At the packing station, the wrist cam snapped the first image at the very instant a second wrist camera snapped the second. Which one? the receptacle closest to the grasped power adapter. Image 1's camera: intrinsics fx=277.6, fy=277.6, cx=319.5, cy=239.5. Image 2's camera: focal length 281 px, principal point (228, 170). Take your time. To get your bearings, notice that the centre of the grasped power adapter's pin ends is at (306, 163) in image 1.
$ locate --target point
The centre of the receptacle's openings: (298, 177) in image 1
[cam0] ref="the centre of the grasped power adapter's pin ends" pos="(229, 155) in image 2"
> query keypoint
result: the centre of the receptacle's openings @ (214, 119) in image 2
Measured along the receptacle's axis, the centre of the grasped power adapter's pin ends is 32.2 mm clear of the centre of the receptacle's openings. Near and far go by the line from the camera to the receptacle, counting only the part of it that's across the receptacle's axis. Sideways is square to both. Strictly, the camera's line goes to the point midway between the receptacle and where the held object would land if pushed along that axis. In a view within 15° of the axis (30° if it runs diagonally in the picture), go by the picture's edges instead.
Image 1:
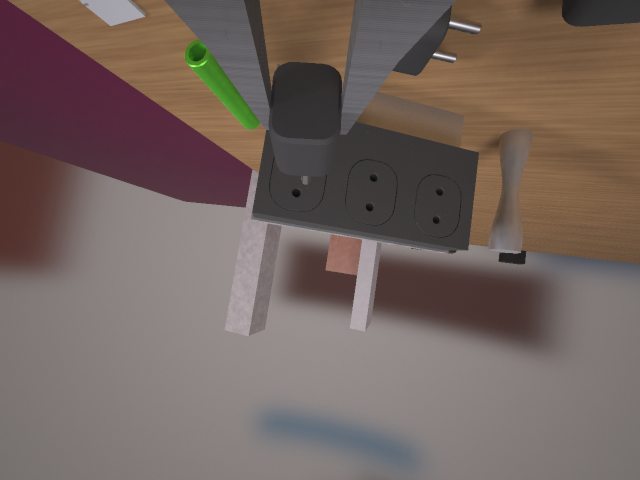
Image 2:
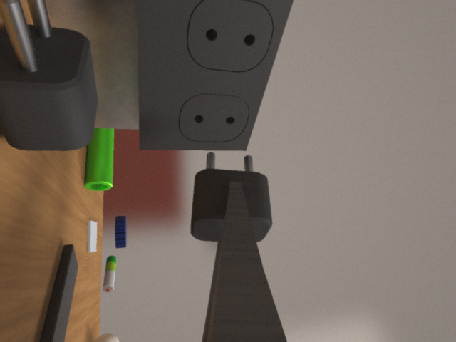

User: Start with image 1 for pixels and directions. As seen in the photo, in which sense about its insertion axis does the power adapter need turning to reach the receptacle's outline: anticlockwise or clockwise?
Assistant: clockwise

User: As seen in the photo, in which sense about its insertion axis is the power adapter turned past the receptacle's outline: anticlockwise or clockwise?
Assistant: anticlockwise

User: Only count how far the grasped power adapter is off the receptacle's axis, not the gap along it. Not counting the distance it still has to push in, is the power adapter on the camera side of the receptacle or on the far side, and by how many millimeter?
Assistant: On the camera side, 1.6 mm.

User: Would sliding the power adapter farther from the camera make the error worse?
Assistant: No

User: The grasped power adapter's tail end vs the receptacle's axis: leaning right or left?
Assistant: Left

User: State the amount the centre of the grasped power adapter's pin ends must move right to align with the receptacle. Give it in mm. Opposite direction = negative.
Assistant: -0.8

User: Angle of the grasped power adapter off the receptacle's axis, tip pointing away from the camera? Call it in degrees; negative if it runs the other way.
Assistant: -8

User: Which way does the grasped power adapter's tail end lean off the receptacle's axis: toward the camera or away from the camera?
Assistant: Away

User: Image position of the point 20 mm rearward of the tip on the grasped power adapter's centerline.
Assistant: (306, 137)

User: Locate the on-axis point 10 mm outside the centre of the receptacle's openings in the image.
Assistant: (301, 172)

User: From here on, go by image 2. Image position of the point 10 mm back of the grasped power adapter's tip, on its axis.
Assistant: (229, 171)

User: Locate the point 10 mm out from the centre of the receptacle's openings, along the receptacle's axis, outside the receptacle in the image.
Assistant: (217, 130)

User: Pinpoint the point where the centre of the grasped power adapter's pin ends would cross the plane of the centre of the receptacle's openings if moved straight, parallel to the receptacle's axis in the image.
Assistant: (217, 119)

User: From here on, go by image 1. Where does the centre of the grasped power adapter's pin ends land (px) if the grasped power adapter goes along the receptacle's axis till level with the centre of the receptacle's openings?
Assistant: (299, 180)
